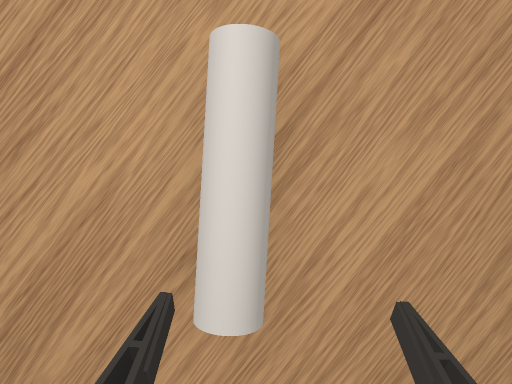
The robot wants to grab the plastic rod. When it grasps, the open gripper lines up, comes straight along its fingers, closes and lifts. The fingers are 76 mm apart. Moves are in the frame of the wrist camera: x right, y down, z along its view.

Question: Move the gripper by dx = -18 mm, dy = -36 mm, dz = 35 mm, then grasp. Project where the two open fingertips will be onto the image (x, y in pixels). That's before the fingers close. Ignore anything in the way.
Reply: (153, 197) and (320, 203)

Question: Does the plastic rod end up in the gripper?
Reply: No
